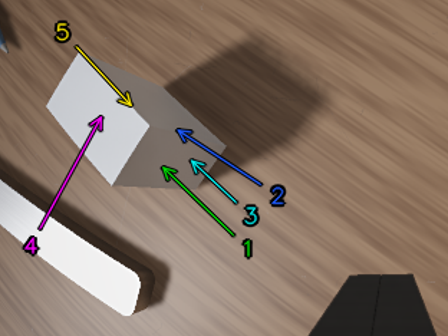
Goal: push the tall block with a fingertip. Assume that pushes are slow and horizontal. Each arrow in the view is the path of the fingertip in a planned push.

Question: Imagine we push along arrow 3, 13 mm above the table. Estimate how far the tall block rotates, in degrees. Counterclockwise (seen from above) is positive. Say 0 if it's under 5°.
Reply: 0
